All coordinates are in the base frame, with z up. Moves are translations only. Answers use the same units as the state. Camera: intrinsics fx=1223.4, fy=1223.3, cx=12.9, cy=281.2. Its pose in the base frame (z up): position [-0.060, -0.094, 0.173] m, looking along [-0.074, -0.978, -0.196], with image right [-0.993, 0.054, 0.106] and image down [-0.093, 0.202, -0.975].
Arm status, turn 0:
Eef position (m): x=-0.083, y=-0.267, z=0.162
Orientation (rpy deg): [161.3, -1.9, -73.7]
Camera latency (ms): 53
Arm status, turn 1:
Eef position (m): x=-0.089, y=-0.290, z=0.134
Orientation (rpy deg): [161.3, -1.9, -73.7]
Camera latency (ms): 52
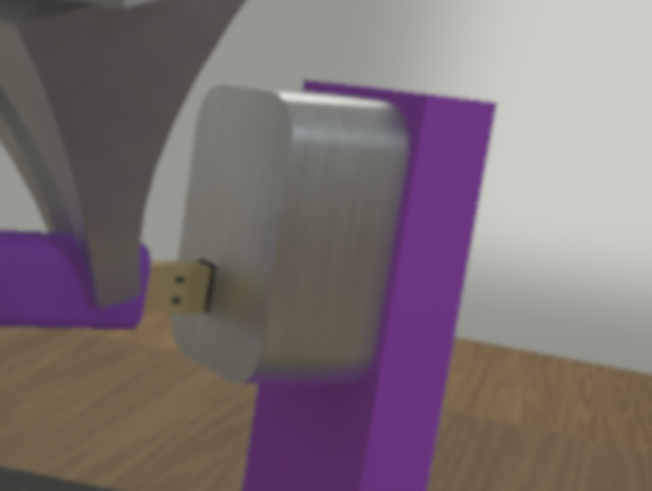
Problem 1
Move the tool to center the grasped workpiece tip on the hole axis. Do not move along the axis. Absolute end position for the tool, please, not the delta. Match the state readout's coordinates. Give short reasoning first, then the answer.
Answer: Now at x=-0.089, y=-0.290, z=0.134
Move by x=0.000, y=-0.001, z=0.000
x: -0.089 + 0.000 = -0.089
y: -0.290 - 0.001 = -0.291
z: 0.134 + 0.000 = 0.134
Answer: x=-0.089, y=-0.291, z=0.134

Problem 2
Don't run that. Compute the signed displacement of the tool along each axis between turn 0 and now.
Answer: x=-0.006, y=-0.023, z=-0.028
